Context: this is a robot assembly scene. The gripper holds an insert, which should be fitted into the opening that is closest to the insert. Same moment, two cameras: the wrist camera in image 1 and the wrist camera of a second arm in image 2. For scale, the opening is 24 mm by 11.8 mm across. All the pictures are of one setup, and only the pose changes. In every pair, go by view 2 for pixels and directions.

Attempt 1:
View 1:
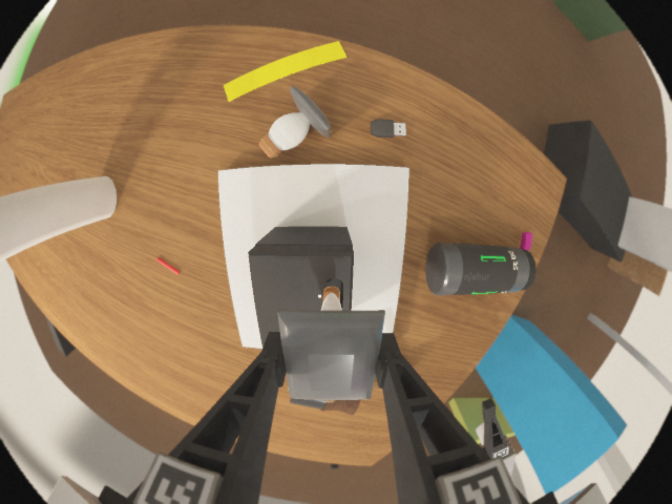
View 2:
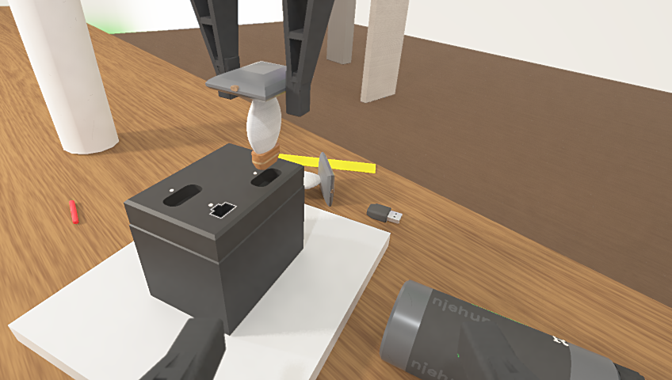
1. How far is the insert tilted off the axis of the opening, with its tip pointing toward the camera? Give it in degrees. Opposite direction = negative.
0.0
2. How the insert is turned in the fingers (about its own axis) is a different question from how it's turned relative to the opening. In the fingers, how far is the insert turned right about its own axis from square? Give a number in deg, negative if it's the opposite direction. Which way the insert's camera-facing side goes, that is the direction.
0.0
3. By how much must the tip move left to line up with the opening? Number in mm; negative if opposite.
0
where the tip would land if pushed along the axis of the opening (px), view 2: [267, 174]

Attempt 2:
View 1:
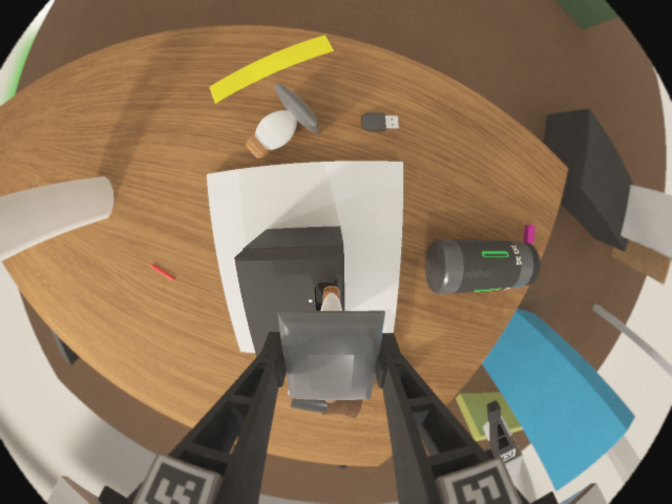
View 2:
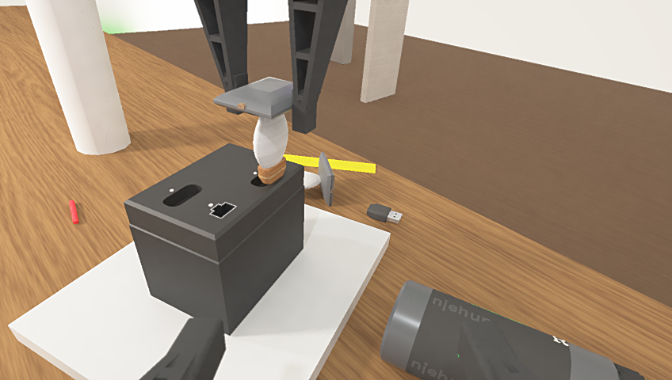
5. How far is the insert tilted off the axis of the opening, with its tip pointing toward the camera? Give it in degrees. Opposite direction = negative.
0.0
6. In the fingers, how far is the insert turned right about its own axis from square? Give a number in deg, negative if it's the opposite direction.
0.0
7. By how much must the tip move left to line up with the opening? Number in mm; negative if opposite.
4
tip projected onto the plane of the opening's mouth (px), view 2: [272, 177]

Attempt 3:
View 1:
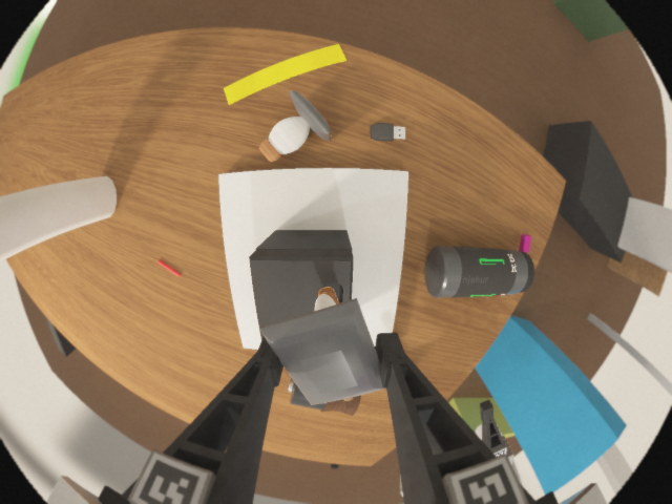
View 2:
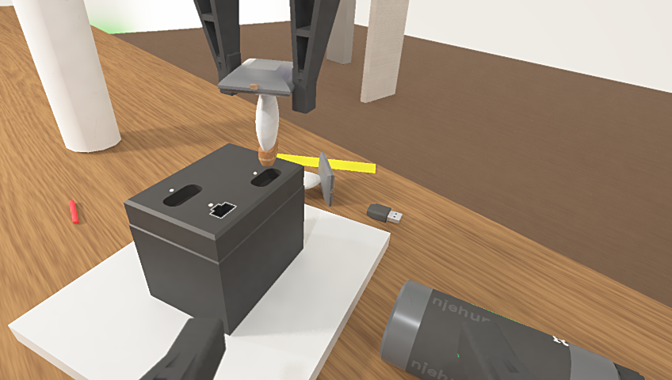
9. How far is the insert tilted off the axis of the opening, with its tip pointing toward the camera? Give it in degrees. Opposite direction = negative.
0.0
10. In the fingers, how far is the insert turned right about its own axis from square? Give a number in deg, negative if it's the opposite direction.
20.6
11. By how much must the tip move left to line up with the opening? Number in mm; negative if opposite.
2
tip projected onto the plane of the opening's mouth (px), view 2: [269, 172]

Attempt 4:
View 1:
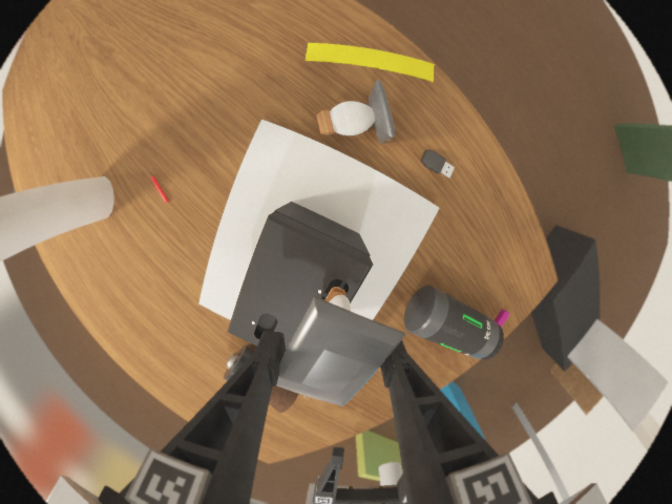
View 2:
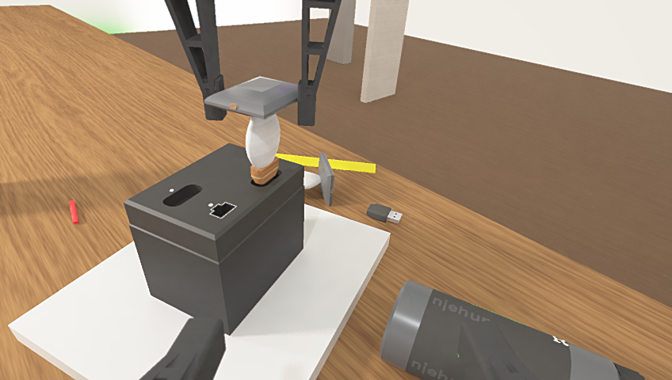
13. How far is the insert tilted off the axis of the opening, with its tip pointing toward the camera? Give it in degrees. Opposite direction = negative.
0.0
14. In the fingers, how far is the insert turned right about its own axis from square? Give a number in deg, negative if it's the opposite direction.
-25.7
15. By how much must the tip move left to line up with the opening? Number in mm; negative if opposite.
-1
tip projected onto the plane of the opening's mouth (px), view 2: [265, 177]

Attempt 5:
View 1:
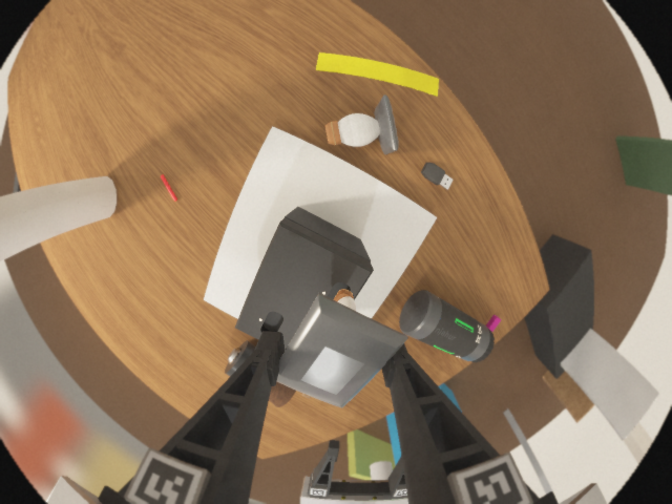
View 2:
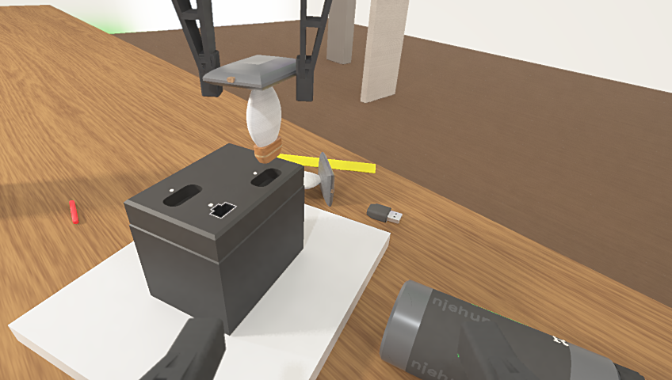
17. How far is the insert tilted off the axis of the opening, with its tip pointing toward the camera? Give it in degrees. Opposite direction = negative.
2.5
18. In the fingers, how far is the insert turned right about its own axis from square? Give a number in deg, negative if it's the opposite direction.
-27.8
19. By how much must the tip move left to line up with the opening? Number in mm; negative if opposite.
2
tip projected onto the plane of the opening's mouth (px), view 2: [270, 173]
